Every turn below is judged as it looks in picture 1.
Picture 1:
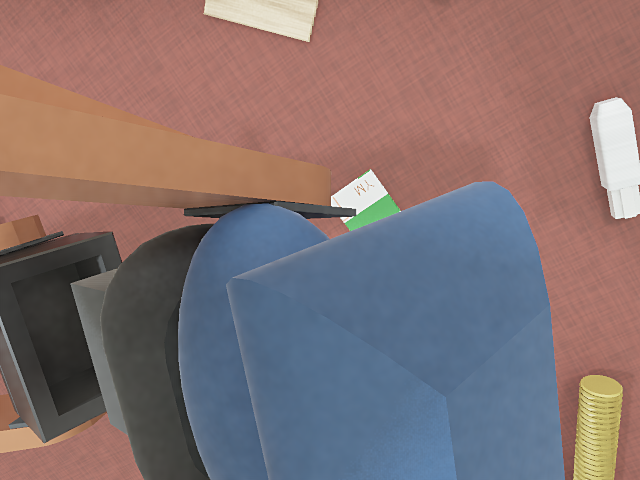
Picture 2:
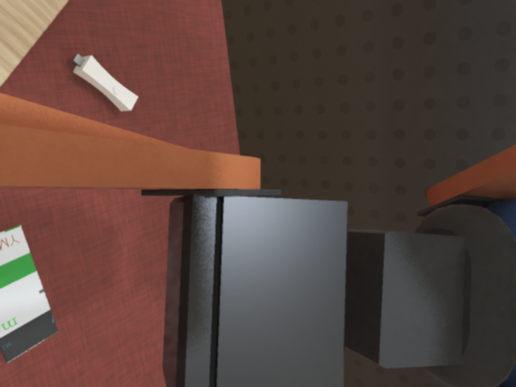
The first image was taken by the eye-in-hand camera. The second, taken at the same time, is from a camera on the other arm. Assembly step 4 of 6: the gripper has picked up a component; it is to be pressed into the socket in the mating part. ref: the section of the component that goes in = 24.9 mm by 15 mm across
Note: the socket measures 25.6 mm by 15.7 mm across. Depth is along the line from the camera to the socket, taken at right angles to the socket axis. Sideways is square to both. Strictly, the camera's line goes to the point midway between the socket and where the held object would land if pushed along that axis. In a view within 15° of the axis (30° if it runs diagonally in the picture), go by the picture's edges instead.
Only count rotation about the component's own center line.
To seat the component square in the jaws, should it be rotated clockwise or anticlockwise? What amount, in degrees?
Clockwise, 16°
